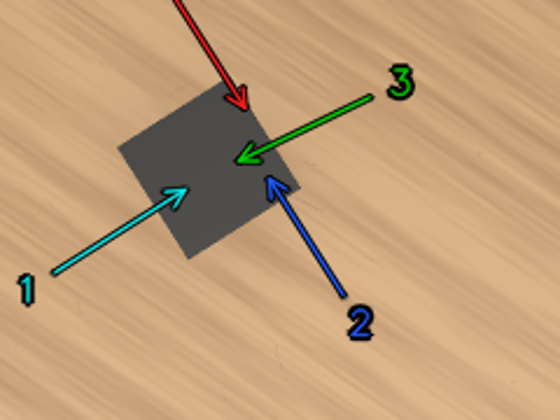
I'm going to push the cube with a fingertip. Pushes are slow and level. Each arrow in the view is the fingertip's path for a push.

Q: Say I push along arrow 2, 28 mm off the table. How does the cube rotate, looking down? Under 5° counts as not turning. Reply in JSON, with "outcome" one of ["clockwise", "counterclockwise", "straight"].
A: {"outcome": "counterclockwise"}
